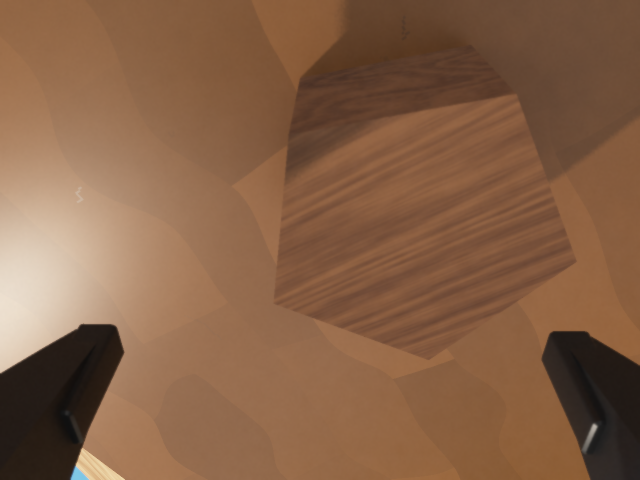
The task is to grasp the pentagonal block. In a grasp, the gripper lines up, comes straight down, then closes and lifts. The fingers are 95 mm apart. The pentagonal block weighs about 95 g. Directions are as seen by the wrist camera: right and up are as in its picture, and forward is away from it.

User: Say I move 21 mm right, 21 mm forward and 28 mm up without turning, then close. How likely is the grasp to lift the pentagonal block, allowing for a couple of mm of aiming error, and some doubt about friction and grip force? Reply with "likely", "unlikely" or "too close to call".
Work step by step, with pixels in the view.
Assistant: Open fingertips: (230, 219) and (591, 222)
Their height above the table: 28 mm
Way in: clear.
The fingers overlap it by 14 mm from their tips.
Width at the pads: 72 mm
Once gripped, the pads press on it head-on.
Weight: about 95 g
Center of mass: (405, 200), 5 mm horizontally from the middle of where it's gripped
The pads can hold that.
Answer: likely

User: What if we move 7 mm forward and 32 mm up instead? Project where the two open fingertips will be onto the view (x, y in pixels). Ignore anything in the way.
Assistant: (133, 200) and (533, 203)

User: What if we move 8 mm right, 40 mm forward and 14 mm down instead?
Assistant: (198, 360) and (513, 365)

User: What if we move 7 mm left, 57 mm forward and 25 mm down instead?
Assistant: (163, 382) and (448, 387)
